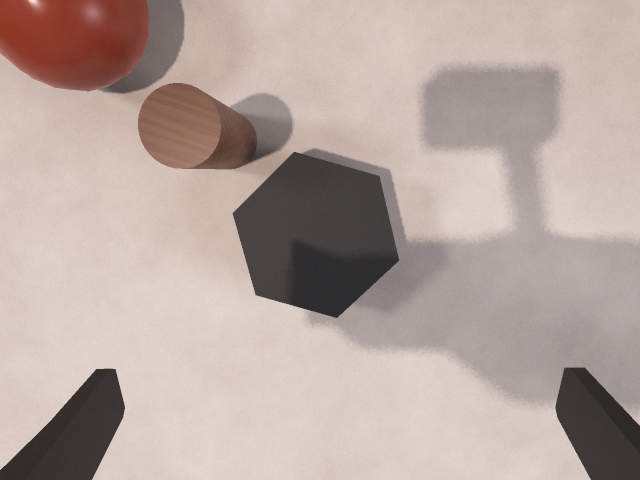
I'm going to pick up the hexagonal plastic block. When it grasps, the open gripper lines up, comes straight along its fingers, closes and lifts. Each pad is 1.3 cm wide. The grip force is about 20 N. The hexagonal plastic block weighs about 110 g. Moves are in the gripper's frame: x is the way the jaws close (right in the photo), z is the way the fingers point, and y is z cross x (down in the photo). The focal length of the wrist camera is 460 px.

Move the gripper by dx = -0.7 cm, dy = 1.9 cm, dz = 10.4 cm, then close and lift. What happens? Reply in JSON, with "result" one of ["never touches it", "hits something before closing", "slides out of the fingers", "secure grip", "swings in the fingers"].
{"result": "never touches it"}

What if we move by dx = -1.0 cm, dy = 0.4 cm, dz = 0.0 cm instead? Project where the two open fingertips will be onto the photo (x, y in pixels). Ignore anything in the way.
[78, 403] and [507, 403]

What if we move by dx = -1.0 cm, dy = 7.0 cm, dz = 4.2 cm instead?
[179, 459] and [439, 460]
